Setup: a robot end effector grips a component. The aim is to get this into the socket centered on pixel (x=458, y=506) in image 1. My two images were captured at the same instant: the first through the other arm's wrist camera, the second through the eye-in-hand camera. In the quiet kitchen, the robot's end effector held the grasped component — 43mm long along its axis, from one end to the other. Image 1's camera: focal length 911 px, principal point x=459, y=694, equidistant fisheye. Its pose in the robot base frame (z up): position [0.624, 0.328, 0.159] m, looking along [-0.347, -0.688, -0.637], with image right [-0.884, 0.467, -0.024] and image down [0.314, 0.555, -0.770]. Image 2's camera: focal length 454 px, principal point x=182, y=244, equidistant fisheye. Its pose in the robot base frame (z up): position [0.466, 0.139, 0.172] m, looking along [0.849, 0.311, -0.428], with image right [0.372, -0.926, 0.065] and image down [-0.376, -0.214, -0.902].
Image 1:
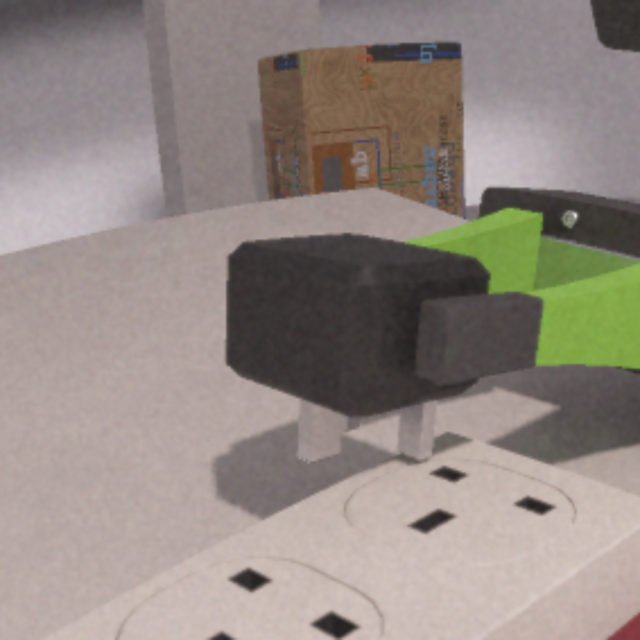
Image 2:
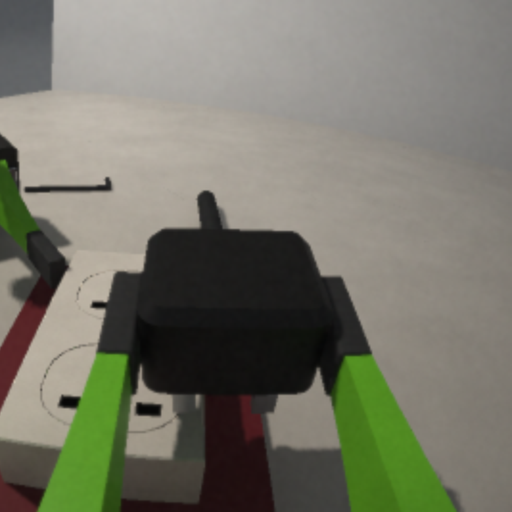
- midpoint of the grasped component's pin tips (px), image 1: x=345, y=449
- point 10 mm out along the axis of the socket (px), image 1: x=457, y=459
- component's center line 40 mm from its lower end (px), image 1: x=357, y=263
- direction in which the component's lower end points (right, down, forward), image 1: [-0.10, 0.81, 0.58]
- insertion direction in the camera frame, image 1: [0.02, 0.77, 0.64]
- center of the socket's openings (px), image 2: x=114, y=383
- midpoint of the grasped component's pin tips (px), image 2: x=221, y=383
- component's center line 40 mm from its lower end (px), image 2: x=233, y=275
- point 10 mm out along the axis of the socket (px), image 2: x=113, y=358
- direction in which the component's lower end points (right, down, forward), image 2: [-0.01, 0.84, 0.55]
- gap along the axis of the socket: 3.3 mm
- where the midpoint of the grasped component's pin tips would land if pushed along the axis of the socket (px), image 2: x=220, y=391
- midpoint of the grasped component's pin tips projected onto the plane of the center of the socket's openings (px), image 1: x=346, y=463
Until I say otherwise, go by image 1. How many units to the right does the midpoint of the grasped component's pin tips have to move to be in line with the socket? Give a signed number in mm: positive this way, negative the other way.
22.0
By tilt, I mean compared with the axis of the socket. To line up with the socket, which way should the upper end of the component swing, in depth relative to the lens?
Toward the lens
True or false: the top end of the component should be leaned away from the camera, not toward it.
False
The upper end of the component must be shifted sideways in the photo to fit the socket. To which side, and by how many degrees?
Left, 8°
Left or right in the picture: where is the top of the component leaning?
Right
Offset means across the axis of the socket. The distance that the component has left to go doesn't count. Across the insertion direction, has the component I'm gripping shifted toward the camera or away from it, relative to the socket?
It has shifted away from the camera.
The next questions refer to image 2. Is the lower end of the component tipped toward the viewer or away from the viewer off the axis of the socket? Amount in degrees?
away, 8°
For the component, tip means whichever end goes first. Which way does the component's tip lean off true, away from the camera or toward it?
Away
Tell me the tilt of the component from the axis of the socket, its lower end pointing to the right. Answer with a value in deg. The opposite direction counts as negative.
3
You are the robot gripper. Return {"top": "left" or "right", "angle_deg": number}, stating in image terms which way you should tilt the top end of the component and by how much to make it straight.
{"top": "right", "angle_deg": 3}
